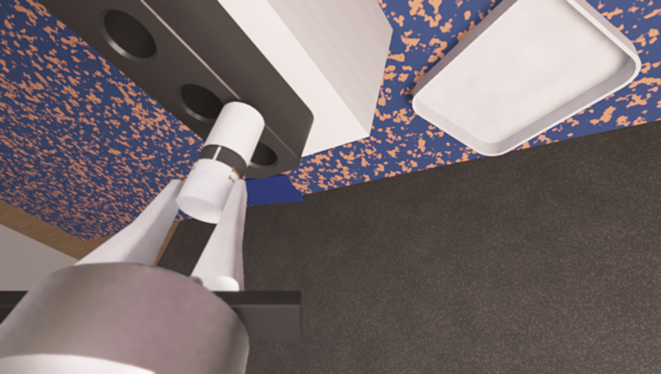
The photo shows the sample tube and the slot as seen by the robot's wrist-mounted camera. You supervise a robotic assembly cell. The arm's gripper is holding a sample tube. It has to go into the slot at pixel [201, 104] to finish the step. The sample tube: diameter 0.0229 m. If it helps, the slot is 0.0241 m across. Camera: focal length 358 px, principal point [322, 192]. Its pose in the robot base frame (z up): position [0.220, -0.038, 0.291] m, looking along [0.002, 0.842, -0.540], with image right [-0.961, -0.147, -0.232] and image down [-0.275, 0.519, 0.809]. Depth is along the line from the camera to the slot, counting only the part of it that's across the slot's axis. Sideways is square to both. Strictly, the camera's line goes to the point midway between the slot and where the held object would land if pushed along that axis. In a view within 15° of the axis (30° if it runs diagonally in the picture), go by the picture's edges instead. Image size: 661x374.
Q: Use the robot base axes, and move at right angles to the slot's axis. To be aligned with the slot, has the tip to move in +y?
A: Yes
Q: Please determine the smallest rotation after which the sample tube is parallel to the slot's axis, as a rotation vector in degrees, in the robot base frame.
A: [1, 1, 0]
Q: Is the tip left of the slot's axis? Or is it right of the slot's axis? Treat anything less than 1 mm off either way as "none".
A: Right
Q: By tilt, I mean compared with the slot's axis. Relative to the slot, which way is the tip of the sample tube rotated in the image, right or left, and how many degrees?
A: Left, 2 degrees
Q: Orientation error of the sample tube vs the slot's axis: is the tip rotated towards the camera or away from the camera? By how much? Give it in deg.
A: Towards, 1 degree
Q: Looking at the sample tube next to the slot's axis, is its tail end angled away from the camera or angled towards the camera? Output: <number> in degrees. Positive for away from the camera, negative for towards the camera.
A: +1
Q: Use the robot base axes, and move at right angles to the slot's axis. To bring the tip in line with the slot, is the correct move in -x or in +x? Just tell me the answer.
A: +x
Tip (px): [243, 117]
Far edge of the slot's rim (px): [195, 116]
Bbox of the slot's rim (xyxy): [179, 86, 222, 121]
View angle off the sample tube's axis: 52 degrees
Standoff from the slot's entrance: 2.4 mm
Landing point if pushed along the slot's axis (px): [245, 114]
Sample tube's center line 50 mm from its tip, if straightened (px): [205, 193]
